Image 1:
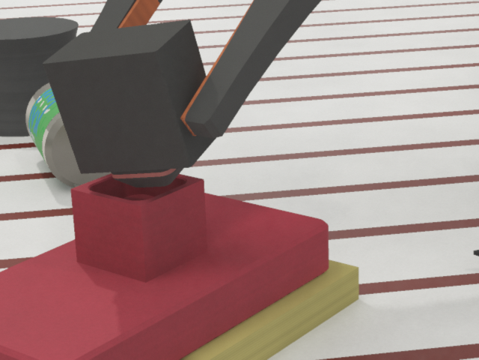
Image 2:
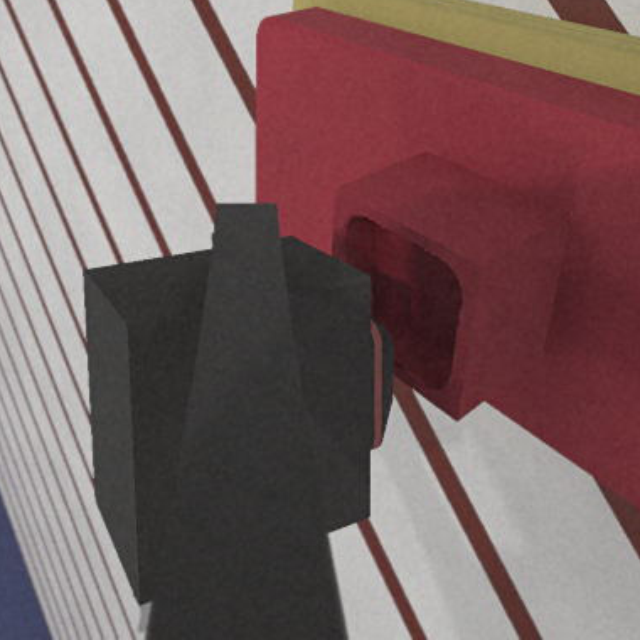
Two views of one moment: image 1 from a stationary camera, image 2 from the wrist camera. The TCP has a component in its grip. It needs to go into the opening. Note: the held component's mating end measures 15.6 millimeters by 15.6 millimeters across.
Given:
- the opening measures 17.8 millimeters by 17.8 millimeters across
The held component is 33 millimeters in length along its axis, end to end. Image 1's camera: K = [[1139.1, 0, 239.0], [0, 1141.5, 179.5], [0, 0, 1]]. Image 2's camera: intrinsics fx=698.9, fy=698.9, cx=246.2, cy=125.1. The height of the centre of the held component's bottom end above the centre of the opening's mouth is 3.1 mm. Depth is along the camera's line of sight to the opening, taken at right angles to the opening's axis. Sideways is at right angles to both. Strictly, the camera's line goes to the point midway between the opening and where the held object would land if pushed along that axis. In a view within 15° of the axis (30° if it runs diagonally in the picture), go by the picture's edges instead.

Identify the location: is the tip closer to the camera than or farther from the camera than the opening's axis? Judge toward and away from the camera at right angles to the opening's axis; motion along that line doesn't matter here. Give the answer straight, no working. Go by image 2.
Farther
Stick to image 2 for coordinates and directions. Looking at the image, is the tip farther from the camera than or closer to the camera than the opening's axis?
Farther
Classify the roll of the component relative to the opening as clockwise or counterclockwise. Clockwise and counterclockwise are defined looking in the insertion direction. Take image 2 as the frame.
Counterclockwise
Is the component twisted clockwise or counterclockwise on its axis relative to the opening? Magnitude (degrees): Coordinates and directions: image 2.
14.2° counterclockwise
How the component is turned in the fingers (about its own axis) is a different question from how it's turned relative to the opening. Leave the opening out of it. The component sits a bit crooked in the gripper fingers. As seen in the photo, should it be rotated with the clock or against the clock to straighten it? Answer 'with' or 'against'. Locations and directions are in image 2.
with
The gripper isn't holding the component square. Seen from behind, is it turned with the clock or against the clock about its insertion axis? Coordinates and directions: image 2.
It's turned against the clock.
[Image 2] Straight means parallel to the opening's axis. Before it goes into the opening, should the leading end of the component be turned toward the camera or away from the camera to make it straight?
away
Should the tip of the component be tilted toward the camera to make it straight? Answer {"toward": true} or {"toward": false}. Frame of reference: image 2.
{"toward": false}
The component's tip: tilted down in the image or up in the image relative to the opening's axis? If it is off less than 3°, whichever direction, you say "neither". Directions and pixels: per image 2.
Down
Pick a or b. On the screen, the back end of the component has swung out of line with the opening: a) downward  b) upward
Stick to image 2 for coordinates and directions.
b
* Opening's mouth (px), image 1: (137, 184)
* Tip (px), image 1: (159, 177)
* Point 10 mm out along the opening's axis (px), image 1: (134, 142)
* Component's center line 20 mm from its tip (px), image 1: (133, 96)
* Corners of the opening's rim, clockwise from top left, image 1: (82, 188), (135, 167), (192, 180), (140, 202)
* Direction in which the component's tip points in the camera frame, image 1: [0.25, 0.88, 0.41]
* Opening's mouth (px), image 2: (393, 300)
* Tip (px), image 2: (370, 355)
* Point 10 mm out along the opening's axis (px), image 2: (334, 334)
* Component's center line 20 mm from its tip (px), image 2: (222, 394)
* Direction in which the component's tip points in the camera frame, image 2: [0.90, -0.08, 0.43]
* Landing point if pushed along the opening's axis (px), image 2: (386, 345)
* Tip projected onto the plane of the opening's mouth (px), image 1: (160, 189)
